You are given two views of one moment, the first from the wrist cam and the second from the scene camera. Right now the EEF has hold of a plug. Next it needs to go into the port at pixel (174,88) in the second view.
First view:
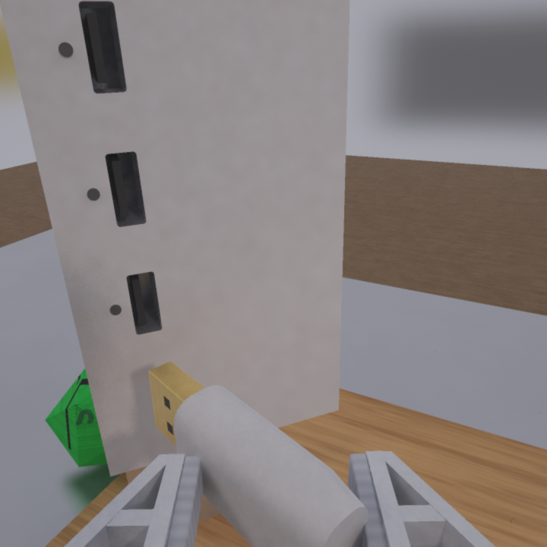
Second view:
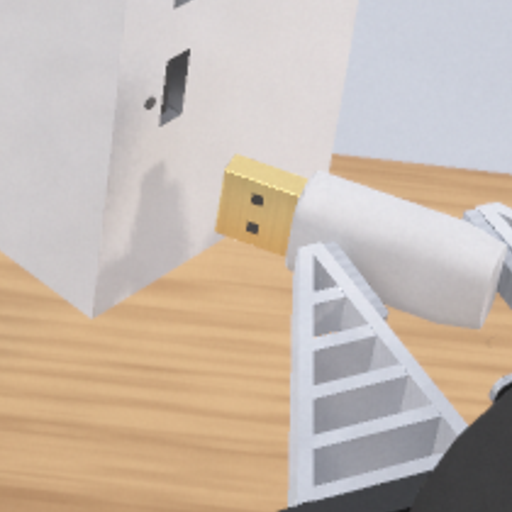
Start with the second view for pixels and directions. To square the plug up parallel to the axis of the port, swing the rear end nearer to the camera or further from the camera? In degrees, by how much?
nearer, 16°

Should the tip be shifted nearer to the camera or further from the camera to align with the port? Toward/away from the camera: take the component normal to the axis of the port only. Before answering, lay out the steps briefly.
The second view: tip at (224, 192), port at (174, 88)
The first view: tip at (162, 393), port at (144, 303)
Let g be the gap along the axis, d the offset away from the second view's camera, and s the offset downward in the second view
s ≈ 8.4 mm
In the second view it looks 14.6 mm out along the axis: 0.86 g + 0.5 d - 0.01 s = 14.6
In the first view it looks -1.3 mm across the axis (right is positive): 0.61 d - 0.79 s = -1.3
Solving: g = 12.0 mm, d = 8.7 mm
Final answer: nearer

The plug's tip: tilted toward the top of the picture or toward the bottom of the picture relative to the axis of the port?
down

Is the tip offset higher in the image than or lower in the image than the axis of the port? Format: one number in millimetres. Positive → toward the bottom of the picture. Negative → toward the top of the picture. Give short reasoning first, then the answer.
Tip at (224, 192), port at (174, 88)
Gap along the axis ≈ 11.9 mm
Pushed straight in, it lands at (166, 151)
Its miss has a component of 57.3 px toward the bottom of the picture
Scale that way ≈ 6.84 px/mm
Offset = 57.3 / 6.84 = 8.4 mm
Final answer: 8.4
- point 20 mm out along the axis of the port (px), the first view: (161, 360)
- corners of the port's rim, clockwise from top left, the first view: (125, 275), (153, 271), (162, 329), (136, 335)
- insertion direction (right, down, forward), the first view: [-0.36, -0.38, 0.85]
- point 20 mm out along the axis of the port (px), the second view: (275, 156)
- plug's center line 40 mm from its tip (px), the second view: (483, 284)
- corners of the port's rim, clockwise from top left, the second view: (166, 61), (190, 47), (182, 114), (158, 127)
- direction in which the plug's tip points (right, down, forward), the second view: [-0.91, -0.33, 0.25]
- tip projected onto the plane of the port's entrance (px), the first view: (153, 358)

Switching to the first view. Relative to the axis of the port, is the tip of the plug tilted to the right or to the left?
left

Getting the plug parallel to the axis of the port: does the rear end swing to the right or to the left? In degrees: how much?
left, 21°
